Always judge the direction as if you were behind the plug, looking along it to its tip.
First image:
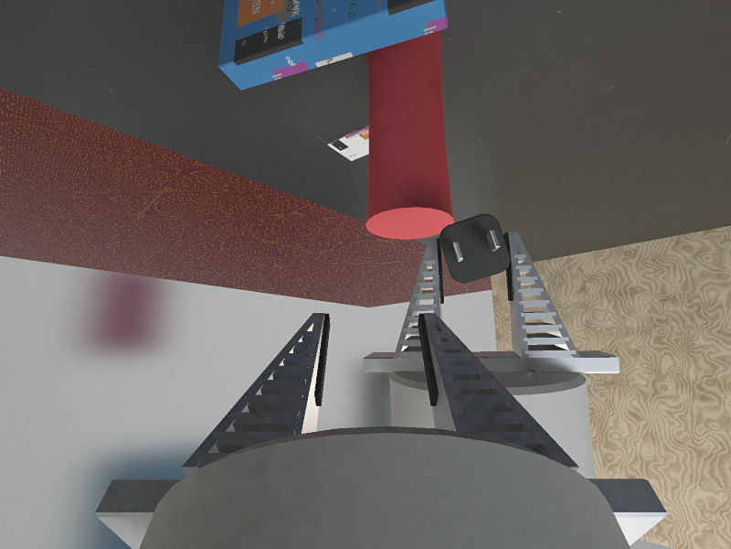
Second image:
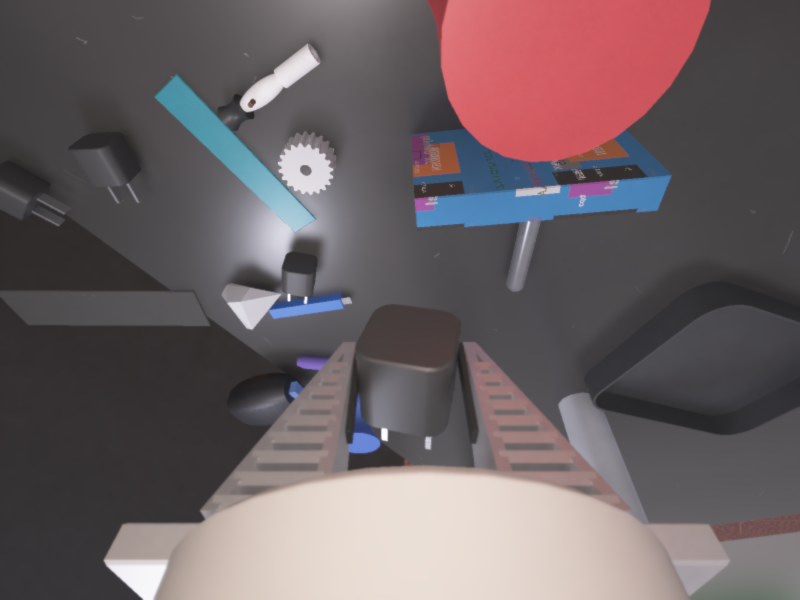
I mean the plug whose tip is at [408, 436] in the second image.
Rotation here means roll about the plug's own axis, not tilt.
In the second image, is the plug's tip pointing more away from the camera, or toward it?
Away

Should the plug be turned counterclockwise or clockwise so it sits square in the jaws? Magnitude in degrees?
14° counterclockwise

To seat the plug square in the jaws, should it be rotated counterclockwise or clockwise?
Counterclockwise
